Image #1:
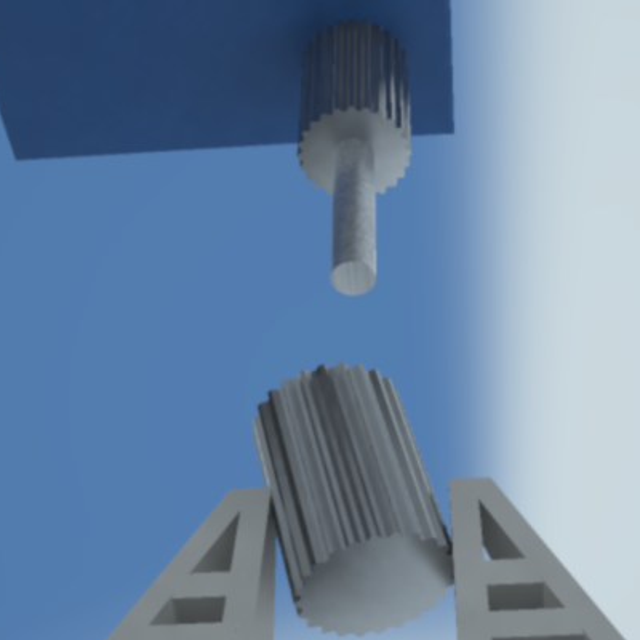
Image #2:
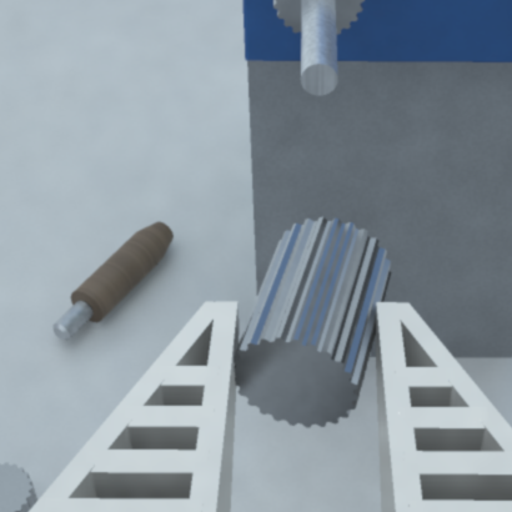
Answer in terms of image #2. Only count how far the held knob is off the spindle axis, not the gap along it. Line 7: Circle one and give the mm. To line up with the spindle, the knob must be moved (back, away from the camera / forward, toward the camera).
Forward, toward the camera, 8.2 mm

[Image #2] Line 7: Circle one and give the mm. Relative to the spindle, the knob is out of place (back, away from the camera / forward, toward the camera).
Back, away from the camera, 8.2 mm

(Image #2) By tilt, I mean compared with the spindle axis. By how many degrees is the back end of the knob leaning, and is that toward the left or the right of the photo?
13°, toward the left.

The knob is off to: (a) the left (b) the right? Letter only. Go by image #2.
b

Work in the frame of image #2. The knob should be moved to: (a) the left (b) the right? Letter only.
a
